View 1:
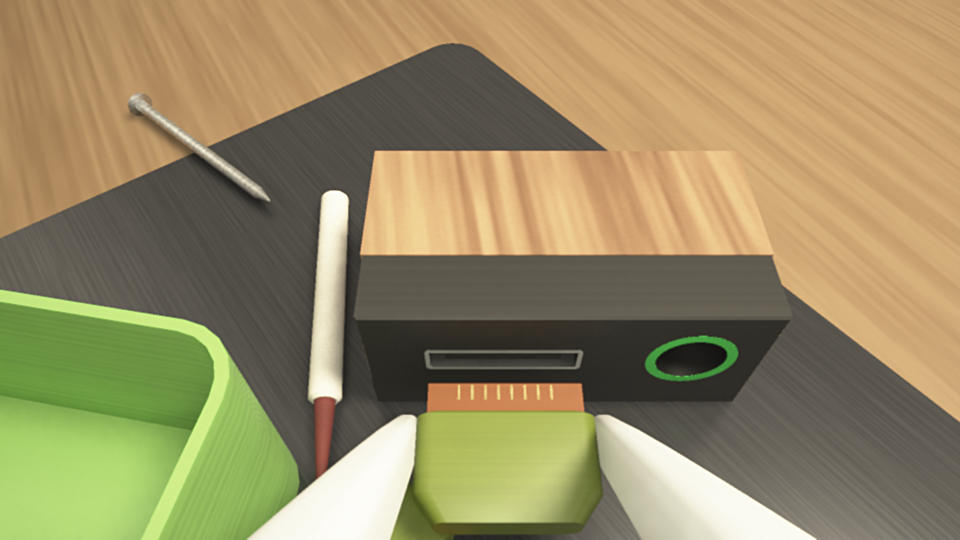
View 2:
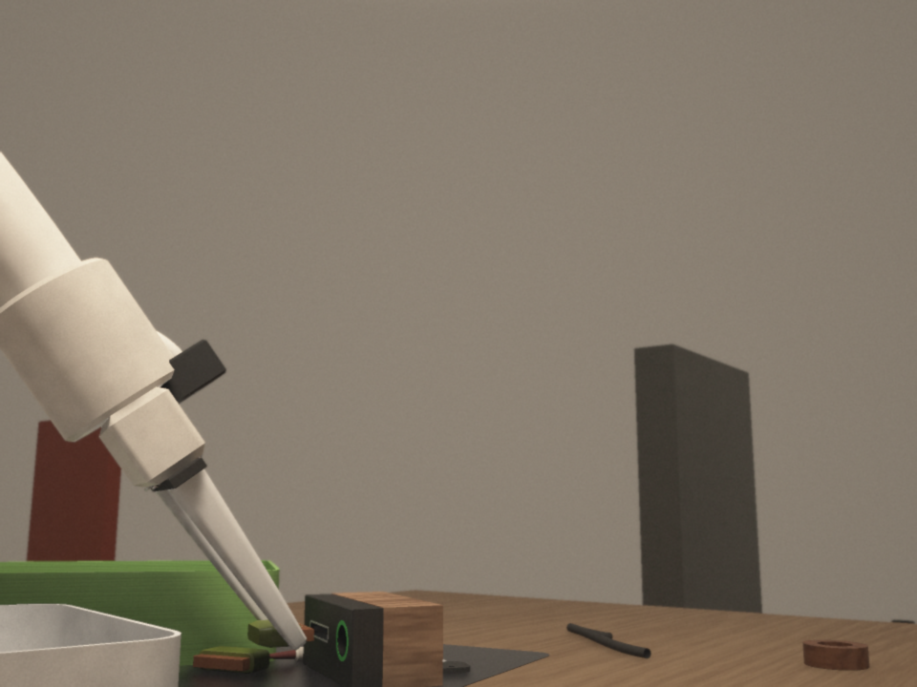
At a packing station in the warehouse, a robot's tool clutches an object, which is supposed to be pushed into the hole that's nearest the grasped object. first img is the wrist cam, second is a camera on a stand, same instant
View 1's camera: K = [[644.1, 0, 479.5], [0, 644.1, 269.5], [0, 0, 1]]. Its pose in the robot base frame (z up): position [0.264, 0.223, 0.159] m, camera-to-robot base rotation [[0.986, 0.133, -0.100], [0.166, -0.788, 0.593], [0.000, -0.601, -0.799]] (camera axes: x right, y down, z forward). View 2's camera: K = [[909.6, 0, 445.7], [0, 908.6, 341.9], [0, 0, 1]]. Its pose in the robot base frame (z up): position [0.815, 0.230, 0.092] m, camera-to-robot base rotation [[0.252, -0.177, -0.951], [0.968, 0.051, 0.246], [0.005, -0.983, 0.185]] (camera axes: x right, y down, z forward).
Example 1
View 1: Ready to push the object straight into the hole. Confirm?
Yes. It's lined up and straight, so push it straight in.
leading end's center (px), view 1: (504, 389)
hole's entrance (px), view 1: (503, 359)
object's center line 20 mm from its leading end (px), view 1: (506, 475)
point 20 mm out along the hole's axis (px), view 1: (505, 440)
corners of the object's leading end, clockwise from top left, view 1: (428, 383), (581, 383), (577, 395), (430, 395)
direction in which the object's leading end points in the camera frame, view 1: [0.00, -0.80, 0.60]
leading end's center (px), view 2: (305, 631)
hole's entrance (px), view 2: (318, 631)
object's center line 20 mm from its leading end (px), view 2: (272, 633)
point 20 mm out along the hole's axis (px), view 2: (285, 632)
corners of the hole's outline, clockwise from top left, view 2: (310, 621), (327, 628), (327, 640), (310, 633)
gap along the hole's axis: 7.8 mm
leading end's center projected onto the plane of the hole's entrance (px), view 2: (318, 630)
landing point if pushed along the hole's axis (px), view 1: (503, 359)

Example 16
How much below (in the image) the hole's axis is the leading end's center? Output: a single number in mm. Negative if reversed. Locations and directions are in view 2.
-0.2

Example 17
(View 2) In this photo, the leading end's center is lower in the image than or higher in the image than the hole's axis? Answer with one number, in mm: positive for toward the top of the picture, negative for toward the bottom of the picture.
0.2

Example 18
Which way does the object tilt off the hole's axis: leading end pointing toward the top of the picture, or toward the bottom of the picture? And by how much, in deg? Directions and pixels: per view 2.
0°
